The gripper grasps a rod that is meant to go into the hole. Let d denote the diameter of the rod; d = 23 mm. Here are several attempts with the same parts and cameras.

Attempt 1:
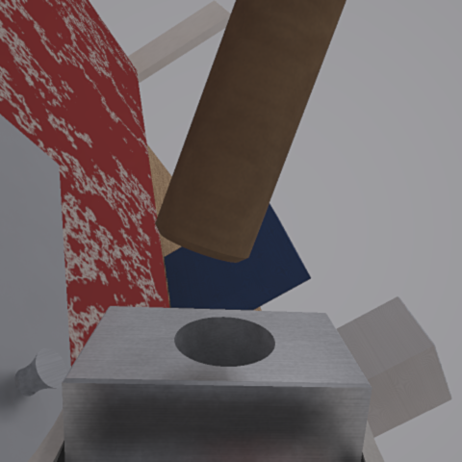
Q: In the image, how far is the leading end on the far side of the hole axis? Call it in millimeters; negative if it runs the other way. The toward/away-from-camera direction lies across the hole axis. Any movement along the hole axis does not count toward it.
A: +5.6
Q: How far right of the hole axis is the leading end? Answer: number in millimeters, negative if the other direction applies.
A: -6.9
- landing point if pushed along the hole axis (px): [196, 326]

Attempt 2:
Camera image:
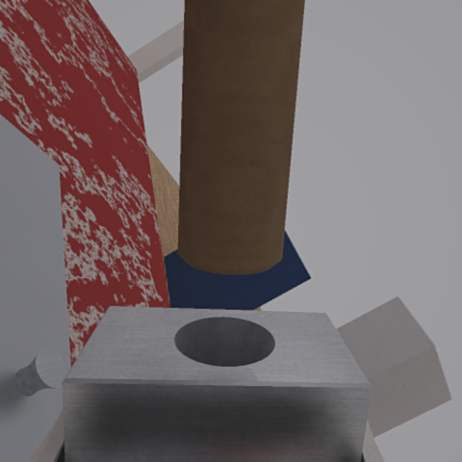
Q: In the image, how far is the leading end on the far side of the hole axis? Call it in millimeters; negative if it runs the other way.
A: 0.0
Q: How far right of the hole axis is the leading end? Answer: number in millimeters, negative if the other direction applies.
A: 0.0
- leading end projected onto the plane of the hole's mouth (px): [225, 338]

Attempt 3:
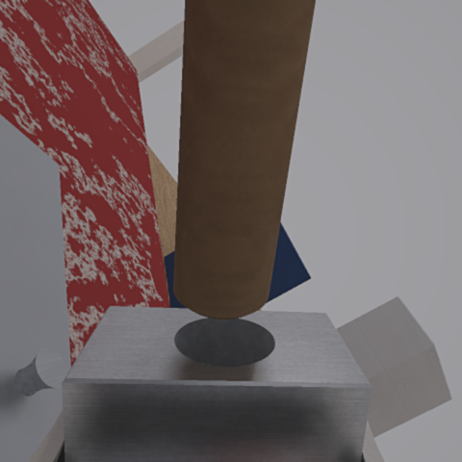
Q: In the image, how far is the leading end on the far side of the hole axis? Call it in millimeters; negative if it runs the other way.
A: +6.4
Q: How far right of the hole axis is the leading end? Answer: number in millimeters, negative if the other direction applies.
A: -1.6
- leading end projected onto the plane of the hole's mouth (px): [219, 325]

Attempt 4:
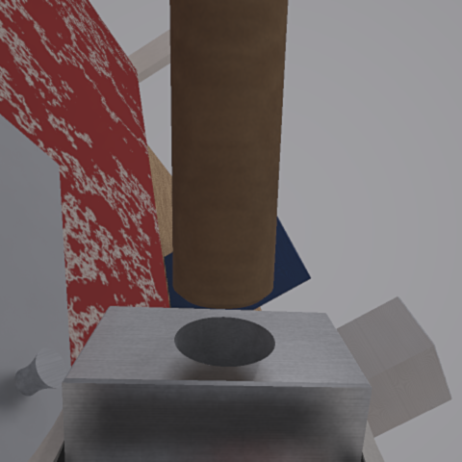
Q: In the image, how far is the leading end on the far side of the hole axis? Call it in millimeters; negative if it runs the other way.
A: +2.4
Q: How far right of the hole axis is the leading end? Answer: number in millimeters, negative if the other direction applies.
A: -1.0
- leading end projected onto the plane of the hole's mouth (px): [221, 333]

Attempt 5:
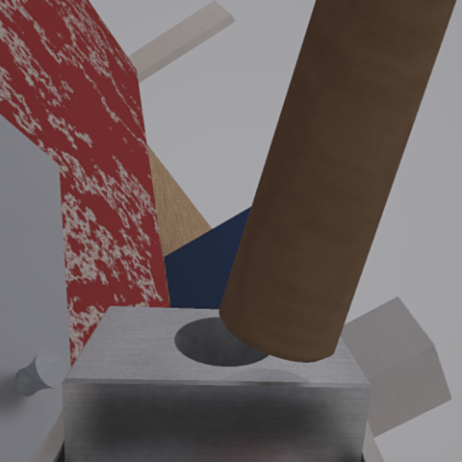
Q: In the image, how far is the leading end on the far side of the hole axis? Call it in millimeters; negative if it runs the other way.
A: -14.8
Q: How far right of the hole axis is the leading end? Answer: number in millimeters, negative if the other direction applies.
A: +10.1
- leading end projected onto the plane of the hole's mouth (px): [269, 379]

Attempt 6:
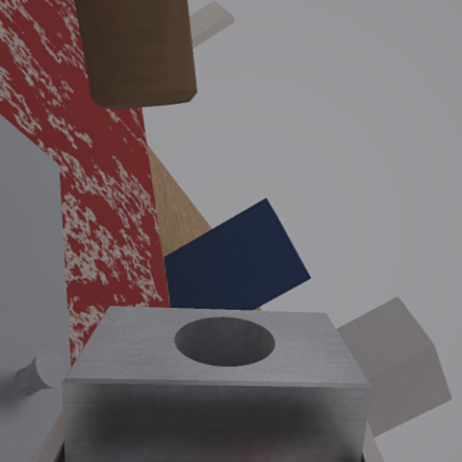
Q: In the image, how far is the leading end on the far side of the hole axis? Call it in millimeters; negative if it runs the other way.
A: +11.1
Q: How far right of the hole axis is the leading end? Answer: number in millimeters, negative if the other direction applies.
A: -19.3
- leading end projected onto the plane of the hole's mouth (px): [145, 317]

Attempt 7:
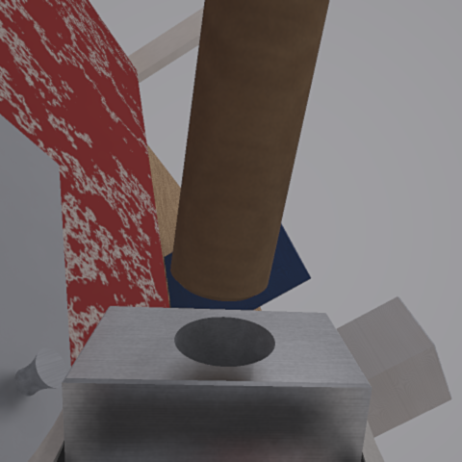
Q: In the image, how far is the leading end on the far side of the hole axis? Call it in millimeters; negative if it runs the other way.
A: +4.6
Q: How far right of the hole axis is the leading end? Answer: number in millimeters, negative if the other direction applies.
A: -2.2
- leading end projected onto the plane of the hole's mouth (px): [216, 329]

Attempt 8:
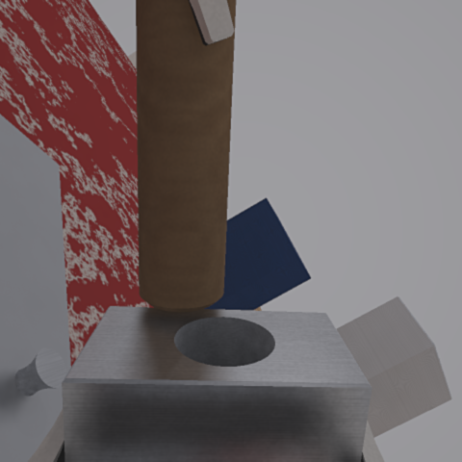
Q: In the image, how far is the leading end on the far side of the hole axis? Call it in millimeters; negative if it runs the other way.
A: +20.0
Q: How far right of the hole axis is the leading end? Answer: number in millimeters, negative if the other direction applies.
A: -11.3
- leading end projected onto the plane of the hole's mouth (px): [181, 302]
